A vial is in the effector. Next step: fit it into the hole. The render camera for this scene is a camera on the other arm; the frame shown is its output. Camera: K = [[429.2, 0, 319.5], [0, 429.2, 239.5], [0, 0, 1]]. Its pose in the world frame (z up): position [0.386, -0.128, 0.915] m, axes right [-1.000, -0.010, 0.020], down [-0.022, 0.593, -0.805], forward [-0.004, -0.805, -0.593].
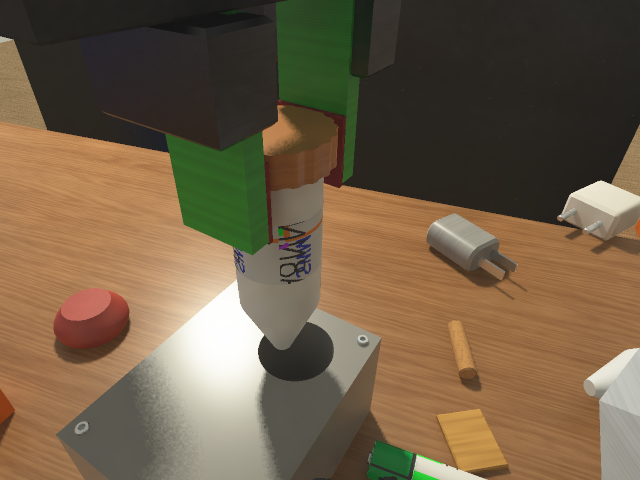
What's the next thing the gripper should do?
Move the vial 5.1 mm to the right and 3.2 mm nearer to the camera. Then push it straight in.
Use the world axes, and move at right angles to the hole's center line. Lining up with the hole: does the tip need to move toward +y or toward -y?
+y
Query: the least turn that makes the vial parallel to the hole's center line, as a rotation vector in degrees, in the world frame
[0, 0, 0]
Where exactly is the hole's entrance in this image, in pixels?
[296, 348]
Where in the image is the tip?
[282, 342]
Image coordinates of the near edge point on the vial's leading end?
[282, 349]
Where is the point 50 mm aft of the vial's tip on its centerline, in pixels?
[277, 236]
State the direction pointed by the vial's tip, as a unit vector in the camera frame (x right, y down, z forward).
[-0.02, 0.81, 0.59]
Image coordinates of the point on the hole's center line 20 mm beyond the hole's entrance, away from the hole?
[295, 311]
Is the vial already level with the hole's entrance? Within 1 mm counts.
Yes
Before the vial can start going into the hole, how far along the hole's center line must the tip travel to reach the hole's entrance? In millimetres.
0.2 mm
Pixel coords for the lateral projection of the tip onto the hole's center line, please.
[296, 348]
